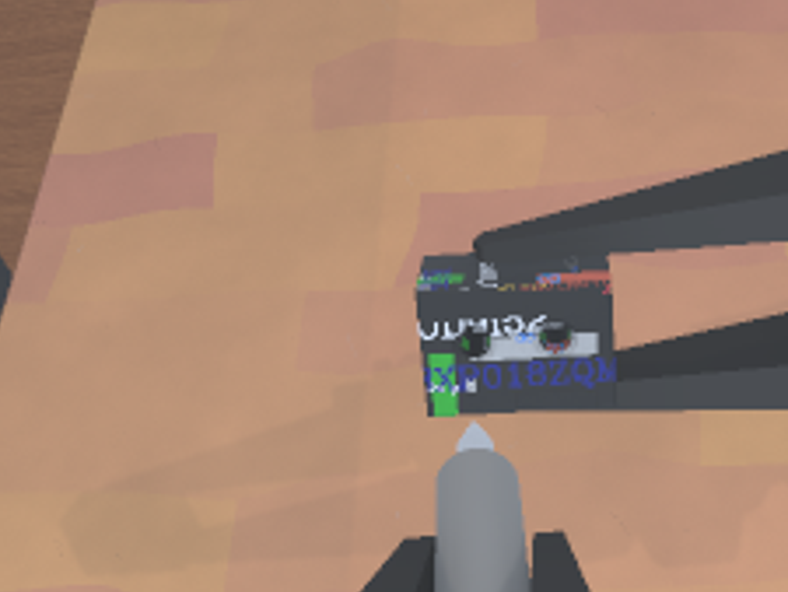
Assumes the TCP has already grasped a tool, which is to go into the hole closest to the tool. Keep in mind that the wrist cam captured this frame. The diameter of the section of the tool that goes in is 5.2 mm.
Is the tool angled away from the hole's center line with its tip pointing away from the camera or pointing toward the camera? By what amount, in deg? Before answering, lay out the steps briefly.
If it were straight, the tool would be seen about 26° from end-on
It's seen about 26° from end-on
Its tail end leans 26 - 26 = 0°
So: 0°
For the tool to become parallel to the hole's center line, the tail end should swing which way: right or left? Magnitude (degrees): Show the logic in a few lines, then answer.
Tip at [474, 423]
30 mm back along its center line: [479, 527]
If it were straight, that would be at [464, 528]
The difference has a component of 15.2 px right
At about 7.91 px/mm, that's 15.2 / 7.91 = 1.9 mm
Its tail end leans asin(1.9 / 30) = 4° that way, so its tip points left
So: left, 4°
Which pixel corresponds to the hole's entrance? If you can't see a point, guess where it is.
[474, 344]
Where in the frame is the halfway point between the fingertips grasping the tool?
[486, 553]
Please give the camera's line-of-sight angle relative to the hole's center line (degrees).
23°
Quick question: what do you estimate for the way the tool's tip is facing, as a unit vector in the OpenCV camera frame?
[-0.06, -0.35, 0.94]
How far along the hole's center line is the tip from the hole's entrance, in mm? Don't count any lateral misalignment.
26.3 mm
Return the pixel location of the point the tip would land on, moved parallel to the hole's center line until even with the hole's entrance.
[480, 353]
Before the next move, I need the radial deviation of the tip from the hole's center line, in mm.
2.0 mm
